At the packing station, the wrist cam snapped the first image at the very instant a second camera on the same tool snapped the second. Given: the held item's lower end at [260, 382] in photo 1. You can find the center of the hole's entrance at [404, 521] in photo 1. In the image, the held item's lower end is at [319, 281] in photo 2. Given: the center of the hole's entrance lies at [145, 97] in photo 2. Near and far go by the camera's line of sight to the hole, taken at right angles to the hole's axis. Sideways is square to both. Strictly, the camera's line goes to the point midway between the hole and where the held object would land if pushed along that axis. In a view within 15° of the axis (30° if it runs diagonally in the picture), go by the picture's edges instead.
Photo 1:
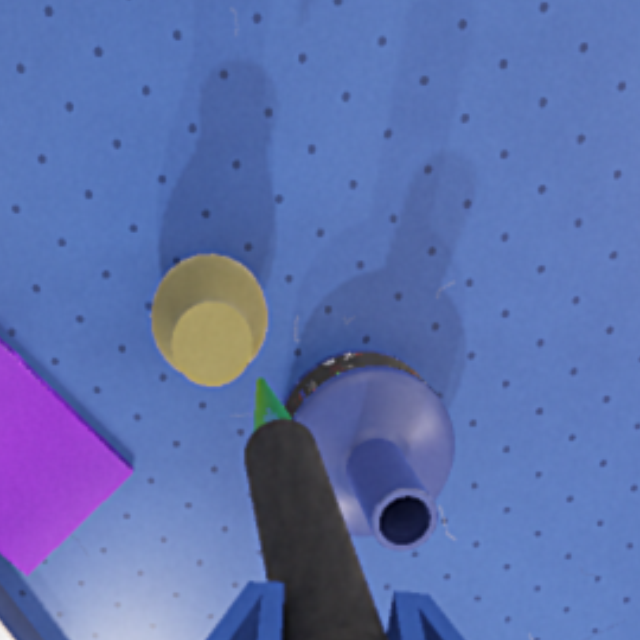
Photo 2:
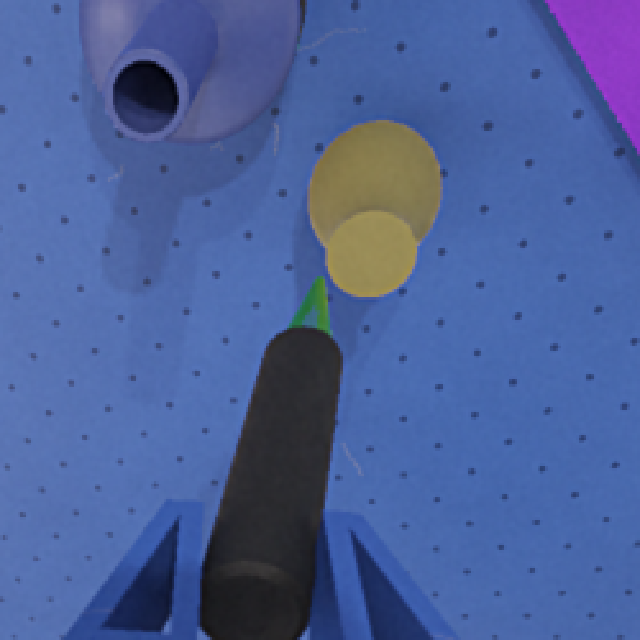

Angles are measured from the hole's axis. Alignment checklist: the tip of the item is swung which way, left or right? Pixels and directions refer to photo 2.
right

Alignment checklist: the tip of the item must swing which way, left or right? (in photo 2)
left

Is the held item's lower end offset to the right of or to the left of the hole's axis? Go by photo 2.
Right

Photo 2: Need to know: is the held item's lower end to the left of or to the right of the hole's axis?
Right

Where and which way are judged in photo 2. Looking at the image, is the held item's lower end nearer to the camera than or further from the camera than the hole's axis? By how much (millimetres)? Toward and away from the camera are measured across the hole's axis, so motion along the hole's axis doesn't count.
Further, 20.3 mm

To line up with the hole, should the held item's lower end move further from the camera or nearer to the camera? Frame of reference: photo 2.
Nearer

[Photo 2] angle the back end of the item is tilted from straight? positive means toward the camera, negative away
+5°

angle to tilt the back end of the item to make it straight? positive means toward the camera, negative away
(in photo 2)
-5°
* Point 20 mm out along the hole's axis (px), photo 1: [425, 558]
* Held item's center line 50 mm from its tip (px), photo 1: [289, 488]
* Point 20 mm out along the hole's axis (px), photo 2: [121, 137]
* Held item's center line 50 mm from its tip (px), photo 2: [294, 403]
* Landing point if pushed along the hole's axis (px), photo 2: [319, 281]
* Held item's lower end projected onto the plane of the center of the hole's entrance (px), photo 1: [260, 381]

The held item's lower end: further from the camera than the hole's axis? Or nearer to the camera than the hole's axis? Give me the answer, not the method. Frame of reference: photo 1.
Nearer

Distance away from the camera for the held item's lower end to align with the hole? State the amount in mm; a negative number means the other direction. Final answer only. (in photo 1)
40.7
